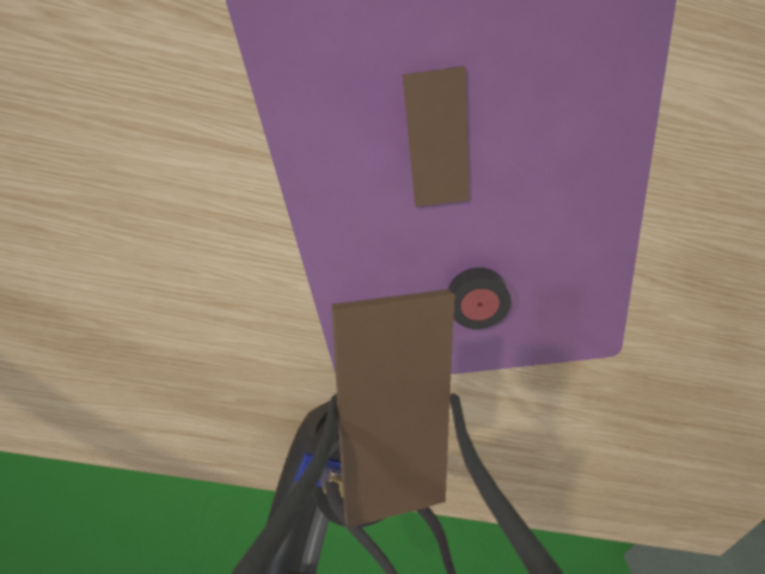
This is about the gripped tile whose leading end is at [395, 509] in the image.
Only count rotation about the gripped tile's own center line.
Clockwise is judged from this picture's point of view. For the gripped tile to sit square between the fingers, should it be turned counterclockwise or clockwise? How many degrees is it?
clockwise, 17.6 degrees

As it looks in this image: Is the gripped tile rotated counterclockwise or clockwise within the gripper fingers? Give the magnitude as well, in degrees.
counterclockwise, 17.6 degrees

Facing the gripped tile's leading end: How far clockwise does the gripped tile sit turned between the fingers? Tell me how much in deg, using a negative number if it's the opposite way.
17.6
